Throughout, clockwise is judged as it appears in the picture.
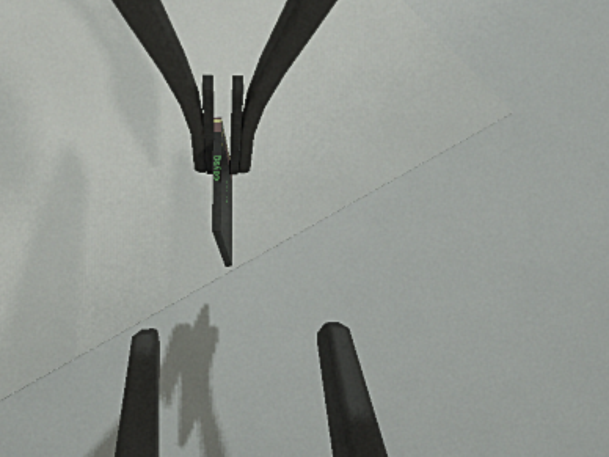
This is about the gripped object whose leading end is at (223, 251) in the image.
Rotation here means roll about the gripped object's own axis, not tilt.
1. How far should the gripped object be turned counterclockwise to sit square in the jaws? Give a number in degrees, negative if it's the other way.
-8
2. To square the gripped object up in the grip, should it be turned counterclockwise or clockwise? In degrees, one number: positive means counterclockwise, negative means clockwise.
-8
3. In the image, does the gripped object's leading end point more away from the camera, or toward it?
Toward
